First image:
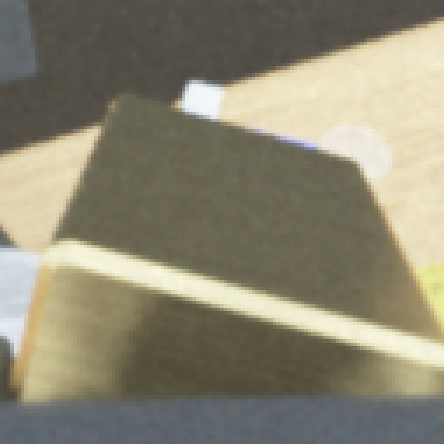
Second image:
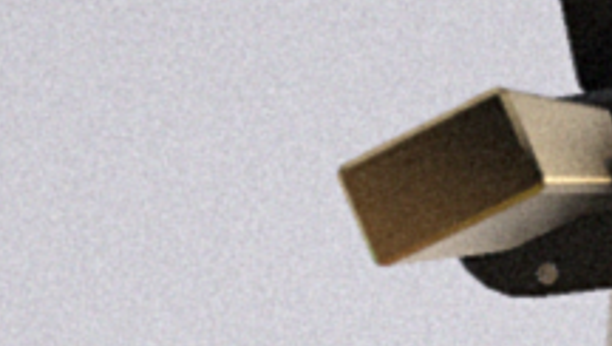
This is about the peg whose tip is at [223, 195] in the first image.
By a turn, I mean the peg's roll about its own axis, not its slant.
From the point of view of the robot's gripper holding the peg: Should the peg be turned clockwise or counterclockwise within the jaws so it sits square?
counterclockwise
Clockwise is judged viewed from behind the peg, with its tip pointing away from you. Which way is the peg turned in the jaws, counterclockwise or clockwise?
clockwise
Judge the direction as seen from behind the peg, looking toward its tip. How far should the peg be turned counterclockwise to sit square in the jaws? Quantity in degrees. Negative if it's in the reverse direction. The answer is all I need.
17
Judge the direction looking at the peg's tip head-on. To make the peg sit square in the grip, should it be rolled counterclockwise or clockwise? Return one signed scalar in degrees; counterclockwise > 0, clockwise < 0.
-17
